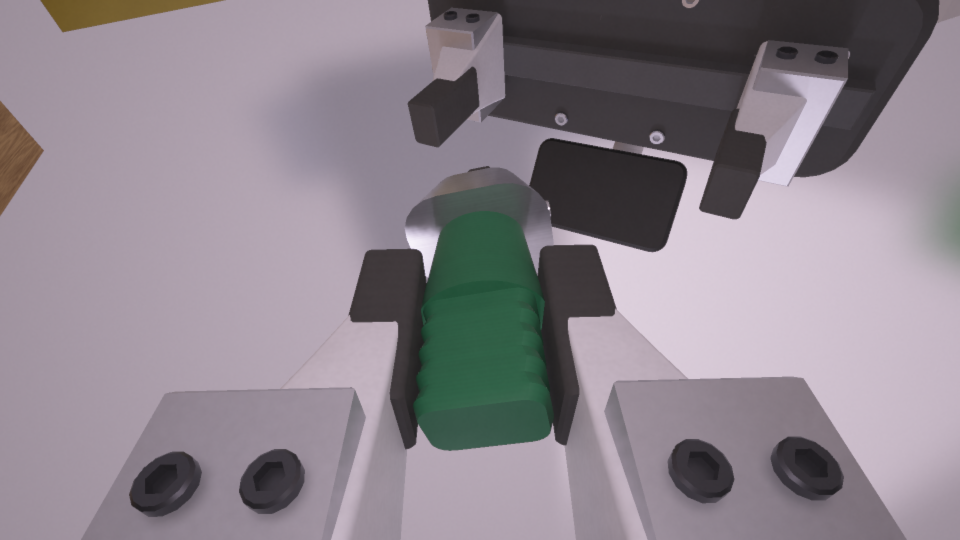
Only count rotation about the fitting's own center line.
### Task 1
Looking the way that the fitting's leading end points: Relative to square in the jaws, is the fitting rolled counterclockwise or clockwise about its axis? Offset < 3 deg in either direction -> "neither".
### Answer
Counterclockwise
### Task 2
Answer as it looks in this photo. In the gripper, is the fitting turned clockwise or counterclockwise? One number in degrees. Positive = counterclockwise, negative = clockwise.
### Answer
+11
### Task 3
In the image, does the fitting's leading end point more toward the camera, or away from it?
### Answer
Away
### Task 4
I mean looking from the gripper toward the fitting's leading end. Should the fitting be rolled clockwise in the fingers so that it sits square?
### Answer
Yes
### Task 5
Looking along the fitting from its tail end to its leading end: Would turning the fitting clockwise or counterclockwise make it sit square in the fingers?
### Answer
Clockwise
